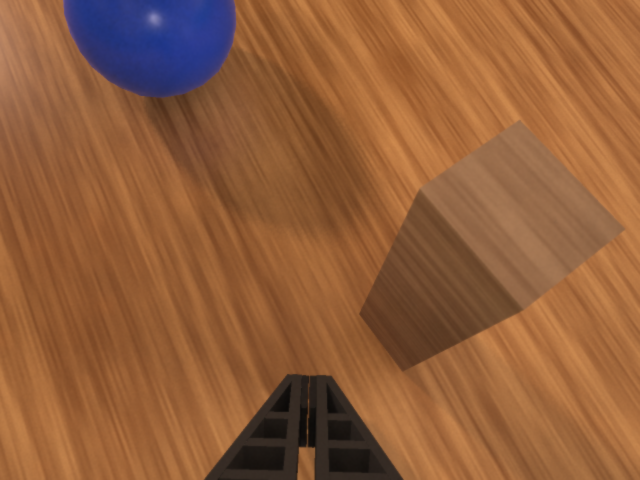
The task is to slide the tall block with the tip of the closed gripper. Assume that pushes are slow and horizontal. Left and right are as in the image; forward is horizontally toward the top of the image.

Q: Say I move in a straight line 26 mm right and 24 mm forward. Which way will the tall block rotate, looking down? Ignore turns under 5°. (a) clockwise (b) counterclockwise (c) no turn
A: a
